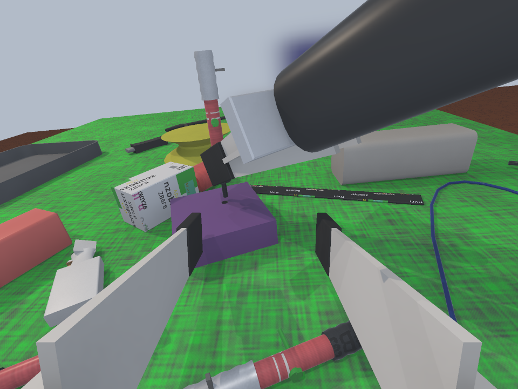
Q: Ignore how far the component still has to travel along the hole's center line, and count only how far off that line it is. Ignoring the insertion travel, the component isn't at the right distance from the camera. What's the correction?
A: Bring it closer to the camera.

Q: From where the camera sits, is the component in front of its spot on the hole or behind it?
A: behind

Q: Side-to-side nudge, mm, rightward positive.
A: -2 mm

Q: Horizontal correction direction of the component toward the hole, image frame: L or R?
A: L

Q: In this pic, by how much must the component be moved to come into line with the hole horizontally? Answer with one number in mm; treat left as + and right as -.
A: +2 mm
